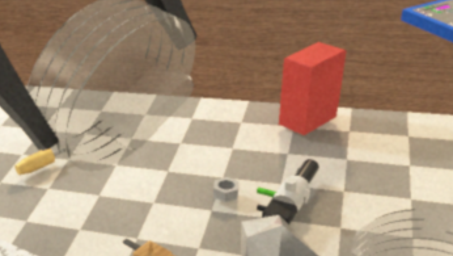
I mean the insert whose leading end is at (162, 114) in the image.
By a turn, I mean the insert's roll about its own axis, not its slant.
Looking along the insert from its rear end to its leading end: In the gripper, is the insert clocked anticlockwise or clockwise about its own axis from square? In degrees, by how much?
clockwise, 12°
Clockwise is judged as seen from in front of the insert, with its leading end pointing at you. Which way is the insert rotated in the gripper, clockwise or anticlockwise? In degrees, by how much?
anticlockwise, 12°
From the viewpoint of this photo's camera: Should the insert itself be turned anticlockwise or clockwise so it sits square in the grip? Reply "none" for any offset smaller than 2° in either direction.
clockwise
